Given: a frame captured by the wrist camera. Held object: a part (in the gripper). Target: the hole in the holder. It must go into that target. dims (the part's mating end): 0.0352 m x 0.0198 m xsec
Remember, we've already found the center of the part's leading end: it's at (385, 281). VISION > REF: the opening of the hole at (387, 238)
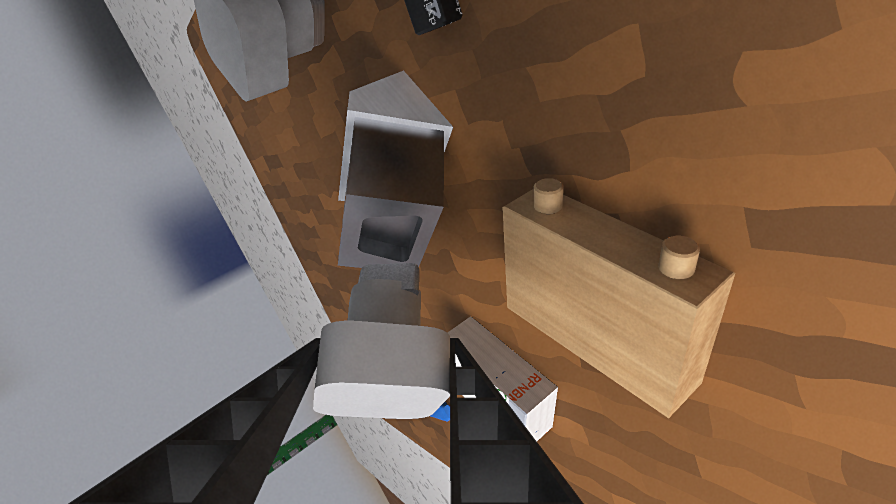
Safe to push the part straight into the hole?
Yes. It's lined up and straight, so slide it straight in.
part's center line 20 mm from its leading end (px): (382, 333)
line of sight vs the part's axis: 65 degrees
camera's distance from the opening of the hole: 20.8 cm
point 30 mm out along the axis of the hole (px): (383, 310)
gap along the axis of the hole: 18.2 mm
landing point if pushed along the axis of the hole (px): (388, 238)
